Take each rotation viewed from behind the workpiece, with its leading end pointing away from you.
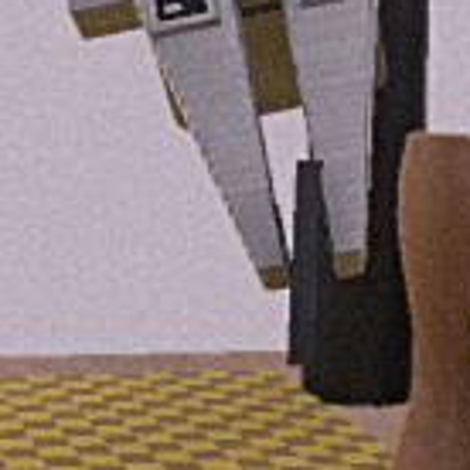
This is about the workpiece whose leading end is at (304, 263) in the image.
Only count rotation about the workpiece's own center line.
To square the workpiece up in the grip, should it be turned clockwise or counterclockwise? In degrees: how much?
Clockwise, 14.0 deg
